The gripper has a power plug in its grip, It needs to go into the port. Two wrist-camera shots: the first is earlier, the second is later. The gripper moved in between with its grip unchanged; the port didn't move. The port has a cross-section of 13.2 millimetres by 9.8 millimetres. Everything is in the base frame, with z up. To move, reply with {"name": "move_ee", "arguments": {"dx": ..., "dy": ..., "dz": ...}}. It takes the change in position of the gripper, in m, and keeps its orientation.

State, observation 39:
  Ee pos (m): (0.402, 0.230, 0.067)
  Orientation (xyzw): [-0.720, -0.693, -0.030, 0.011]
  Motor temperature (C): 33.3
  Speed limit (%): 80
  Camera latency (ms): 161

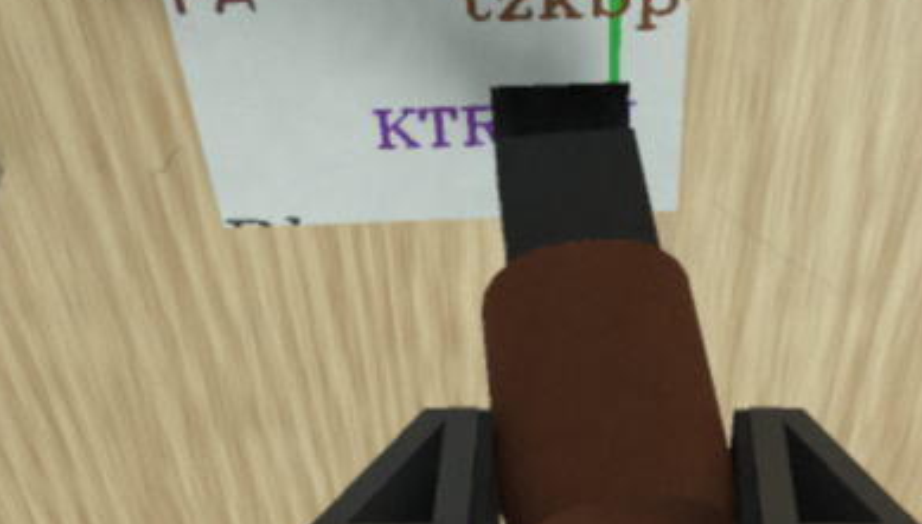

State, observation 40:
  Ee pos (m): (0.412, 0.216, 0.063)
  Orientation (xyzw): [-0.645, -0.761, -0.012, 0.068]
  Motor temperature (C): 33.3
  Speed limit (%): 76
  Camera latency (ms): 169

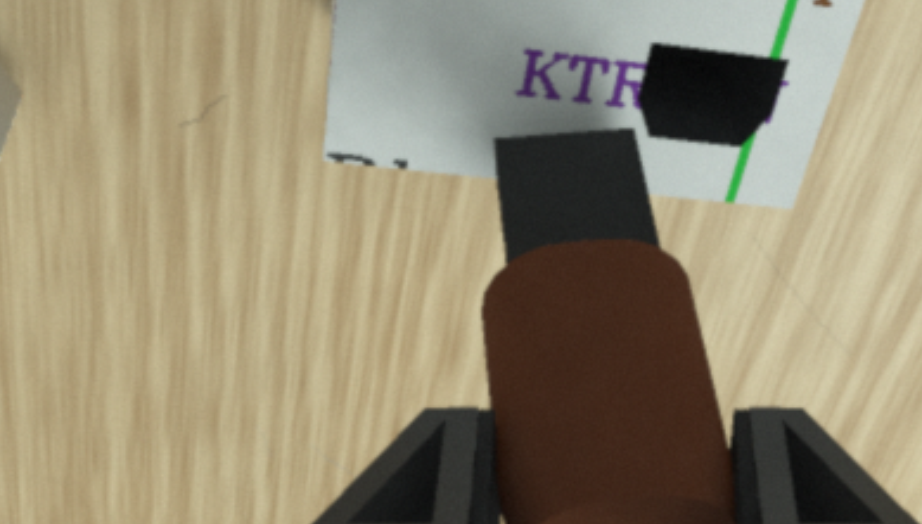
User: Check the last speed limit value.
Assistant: 76%
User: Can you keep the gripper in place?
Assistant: {"name": "move_ee", "arguments": {"dx": 0.000, "dy": 0.000, "dz": 0.000}}
